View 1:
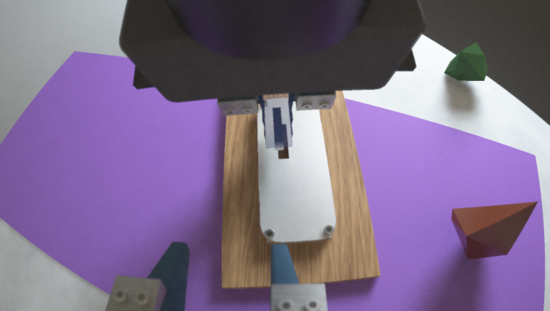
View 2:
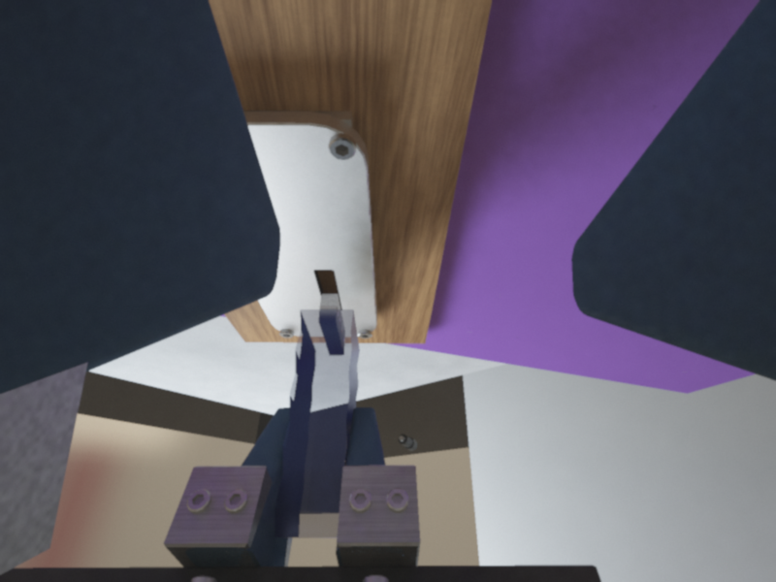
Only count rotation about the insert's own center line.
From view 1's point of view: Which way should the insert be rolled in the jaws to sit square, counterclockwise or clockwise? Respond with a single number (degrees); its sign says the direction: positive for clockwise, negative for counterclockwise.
0

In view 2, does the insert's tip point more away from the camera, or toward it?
Away
